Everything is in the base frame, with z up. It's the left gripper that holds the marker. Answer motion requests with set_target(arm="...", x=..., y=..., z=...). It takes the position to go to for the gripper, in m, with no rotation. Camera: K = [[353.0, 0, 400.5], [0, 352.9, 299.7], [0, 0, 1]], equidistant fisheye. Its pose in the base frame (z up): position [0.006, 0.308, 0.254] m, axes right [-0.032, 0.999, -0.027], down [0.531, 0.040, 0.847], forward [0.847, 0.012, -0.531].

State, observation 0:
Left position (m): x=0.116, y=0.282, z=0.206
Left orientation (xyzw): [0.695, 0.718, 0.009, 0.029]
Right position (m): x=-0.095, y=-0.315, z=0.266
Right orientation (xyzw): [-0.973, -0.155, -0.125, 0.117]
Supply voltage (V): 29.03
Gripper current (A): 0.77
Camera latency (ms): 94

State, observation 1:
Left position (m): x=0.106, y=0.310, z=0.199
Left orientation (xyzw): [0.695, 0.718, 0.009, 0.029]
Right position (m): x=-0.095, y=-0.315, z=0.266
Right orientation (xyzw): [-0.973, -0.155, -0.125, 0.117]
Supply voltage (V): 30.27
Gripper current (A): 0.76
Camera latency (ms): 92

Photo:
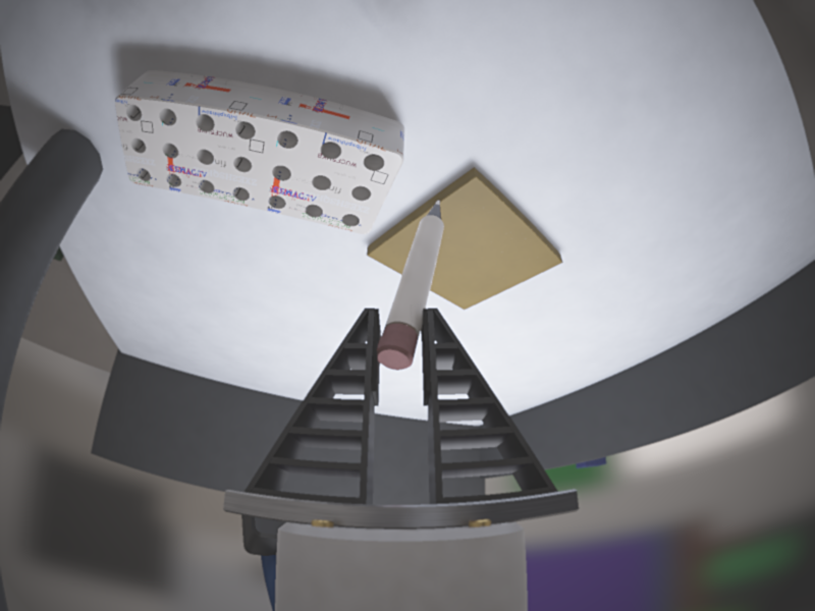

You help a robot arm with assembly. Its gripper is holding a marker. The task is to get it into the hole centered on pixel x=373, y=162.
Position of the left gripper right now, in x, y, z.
x=0.106, y=0.310, z=0.199

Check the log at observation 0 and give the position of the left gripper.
x=0.116, y=0.282, z=0.206

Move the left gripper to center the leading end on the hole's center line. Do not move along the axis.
set_target(arm="left", x=0.116, y=0.273, z=0.199)

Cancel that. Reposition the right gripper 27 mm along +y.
set_target(arm="right", x=-0.095, y=-0.288, z=0.266)

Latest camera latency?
92 ms
